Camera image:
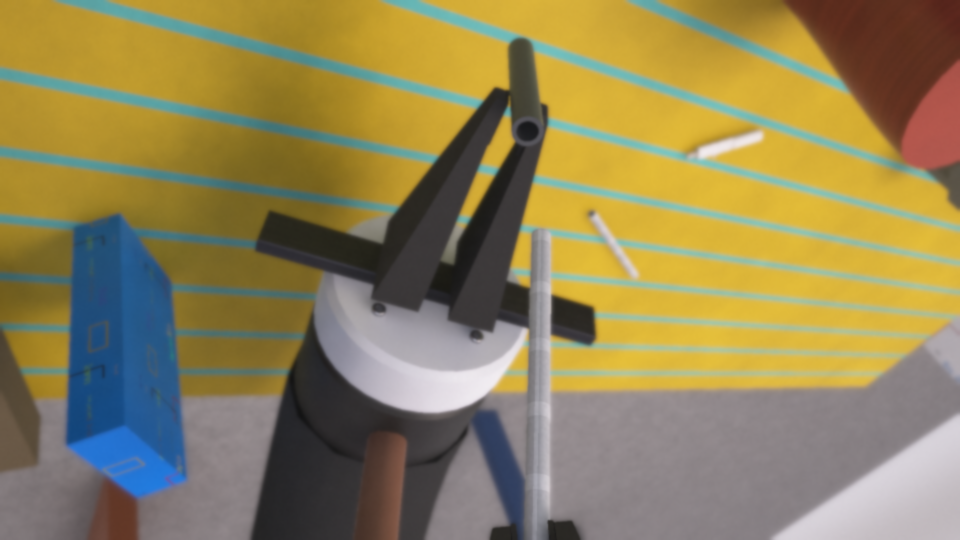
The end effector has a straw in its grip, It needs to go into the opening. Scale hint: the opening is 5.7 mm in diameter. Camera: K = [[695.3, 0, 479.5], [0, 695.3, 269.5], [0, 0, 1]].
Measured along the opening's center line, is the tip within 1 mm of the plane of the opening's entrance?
No

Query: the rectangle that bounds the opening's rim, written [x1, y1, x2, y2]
[516, 121, 539, 141]

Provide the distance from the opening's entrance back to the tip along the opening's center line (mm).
27.9

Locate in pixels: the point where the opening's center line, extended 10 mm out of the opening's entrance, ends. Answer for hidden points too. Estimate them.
[529, 151]

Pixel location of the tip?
[541, 234]

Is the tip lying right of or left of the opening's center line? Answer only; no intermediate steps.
Right

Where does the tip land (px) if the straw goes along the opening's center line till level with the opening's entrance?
[535, 170]

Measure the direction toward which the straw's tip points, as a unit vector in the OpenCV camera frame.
[0.06, -0.81, 0.59]

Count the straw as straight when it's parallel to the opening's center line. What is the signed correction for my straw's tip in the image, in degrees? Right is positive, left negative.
-5°

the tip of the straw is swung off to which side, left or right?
right

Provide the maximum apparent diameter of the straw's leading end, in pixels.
20

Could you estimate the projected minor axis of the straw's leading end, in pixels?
12

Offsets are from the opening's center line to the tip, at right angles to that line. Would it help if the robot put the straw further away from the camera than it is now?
No

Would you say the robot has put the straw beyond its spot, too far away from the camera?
Yes

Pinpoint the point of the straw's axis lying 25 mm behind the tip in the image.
[539, 329]

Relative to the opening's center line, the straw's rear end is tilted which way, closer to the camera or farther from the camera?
Farther

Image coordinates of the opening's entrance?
[527, 131]
